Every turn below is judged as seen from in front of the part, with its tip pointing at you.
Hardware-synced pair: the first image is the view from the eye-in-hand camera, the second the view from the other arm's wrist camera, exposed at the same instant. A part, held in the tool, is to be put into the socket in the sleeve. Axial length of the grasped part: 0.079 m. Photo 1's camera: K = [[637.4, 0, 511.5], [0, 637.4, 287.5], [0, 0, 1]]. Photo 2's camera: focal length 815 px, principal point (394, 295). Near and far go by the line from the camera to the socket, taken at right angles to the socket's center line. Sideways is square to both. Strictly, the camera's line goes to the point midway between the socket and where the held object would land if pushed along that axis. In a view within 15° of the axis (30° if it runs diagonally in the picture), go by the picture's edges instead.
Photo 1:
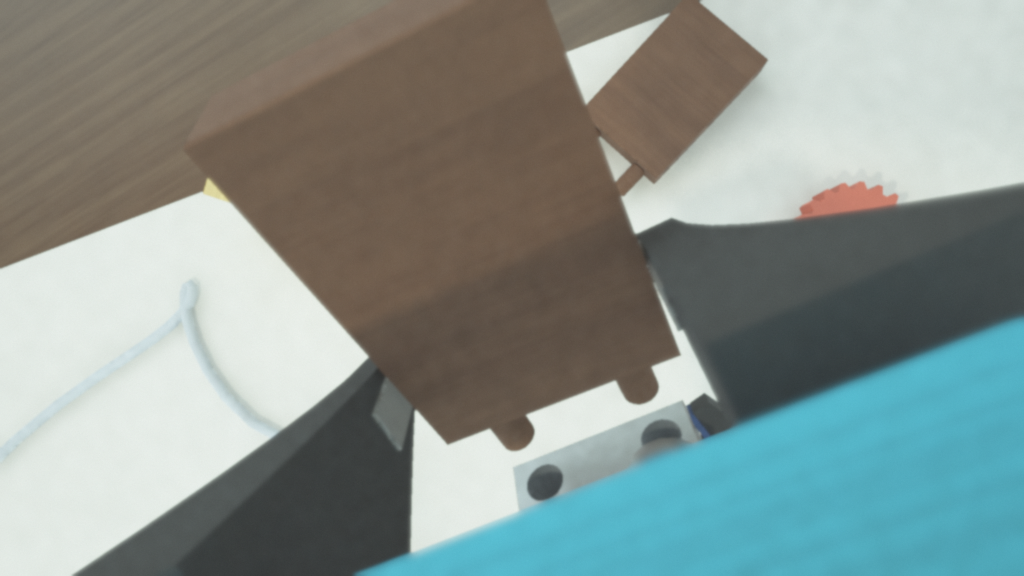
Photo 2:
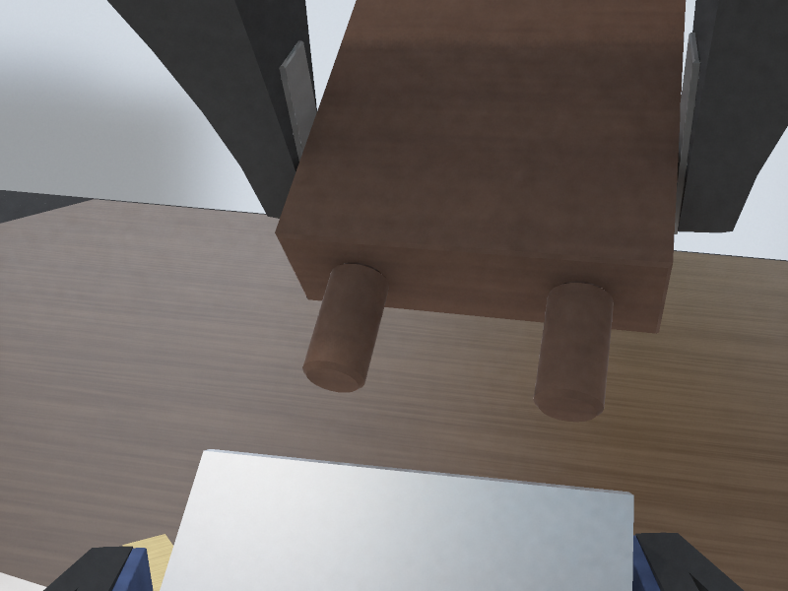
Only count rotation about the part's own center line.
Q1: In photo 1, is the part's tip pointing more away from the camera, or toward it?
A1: Away
